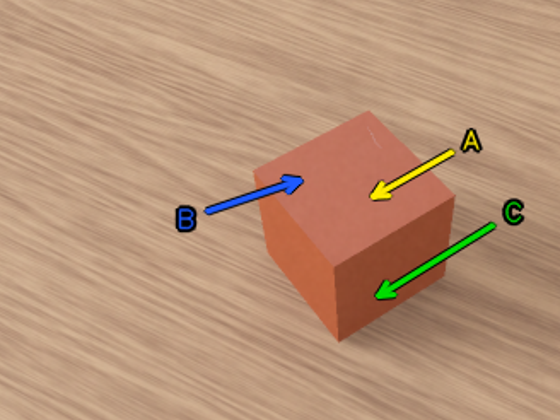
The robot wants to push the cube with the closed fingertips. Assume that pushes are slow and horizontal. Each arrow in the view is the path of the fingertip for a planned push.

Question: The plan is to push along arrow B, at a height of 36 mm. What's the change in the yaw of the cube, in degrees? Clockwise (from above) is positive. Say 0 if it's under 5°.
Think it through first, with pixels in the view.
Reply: The push goes from (207, 211) to (299, 180).
In the view, it goes mostly right.
The center of mass is at (353, 226). Projected to the push's height, it's at (353, 204).
The push's line passes above the center of mass.
Pushing right, above the center of mass, turns it clockwise.
Answer: 21
